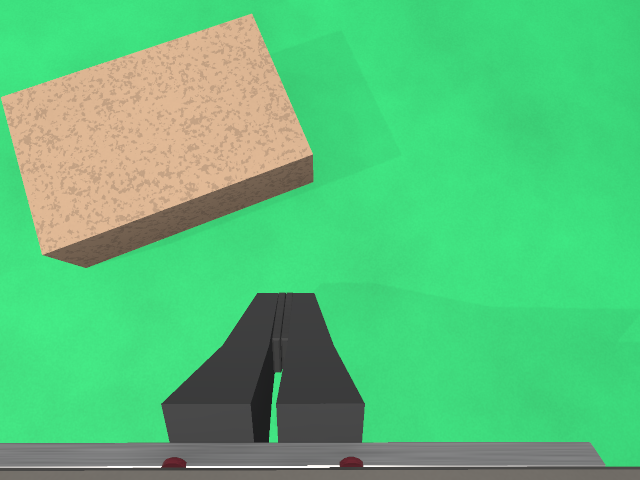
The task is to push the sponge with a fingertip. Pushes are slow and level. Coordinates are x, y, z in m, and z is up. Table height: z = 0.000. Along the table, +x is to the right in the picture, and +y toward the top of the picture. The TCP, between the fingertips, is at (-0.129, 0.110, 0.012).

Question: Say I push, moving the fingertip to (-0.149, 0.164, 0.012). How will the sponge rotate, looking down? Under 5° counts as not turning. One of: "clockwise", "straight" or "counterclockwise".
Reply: counterclockwise

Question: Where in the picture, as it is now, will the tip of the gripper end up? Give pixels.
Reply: (235, 160)

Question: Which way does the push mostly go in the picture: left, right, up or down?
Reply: up

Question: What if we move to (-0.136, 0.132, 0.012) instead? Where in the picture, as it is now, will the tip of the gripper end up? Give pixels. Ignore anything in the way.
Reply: (268, 244)
